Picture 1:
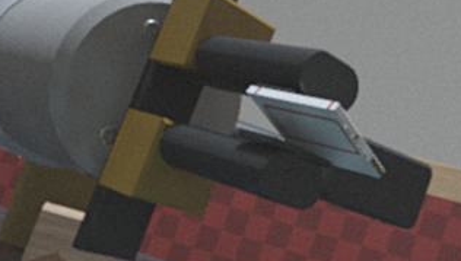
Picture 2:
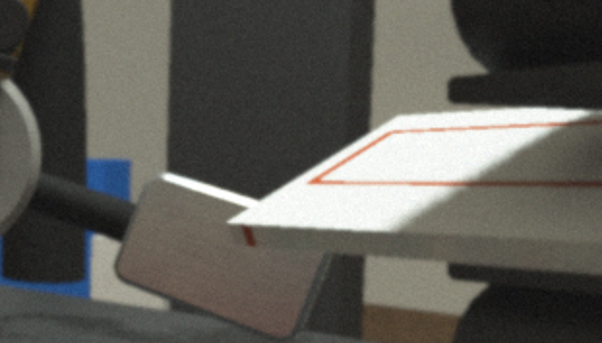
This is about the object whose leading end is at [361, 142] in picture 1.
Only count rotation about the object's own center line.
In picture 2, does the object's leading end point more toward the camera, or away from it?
away

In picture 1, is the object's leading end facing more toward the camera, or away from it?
toward

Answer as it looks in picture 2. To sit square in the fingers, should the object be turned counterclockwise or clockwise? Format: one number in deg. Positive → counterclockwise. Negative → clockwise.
-23
